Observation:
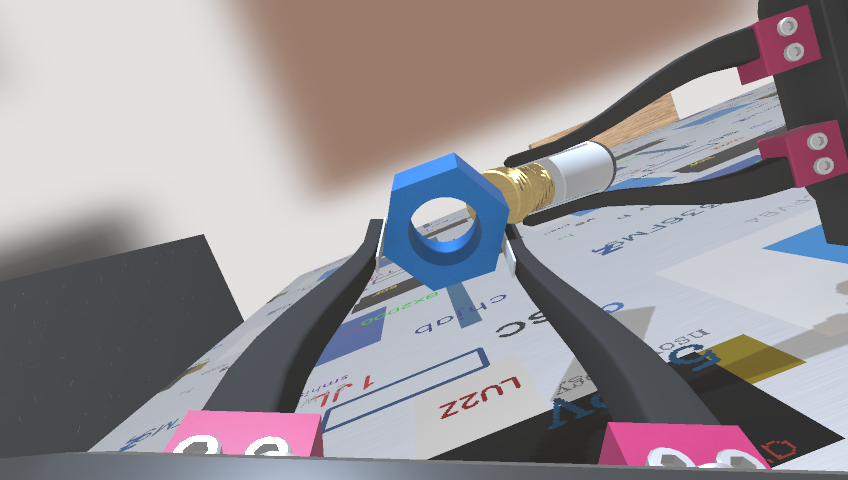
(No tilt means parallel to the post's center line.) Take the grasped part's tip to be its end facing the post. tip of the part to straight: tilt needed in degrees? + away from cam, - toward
-29°
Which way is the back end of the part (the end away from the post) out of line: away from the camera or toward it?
Toward it
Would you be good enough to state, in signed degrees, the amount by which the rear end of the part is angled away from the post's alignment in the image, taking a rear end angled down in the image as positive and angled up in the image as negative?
+20°
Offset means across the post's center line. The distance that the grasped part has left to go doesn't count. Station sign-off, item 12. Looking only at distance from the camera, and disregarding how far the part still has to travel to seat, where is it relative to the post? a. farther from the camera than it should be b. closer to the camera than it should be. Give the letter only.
a
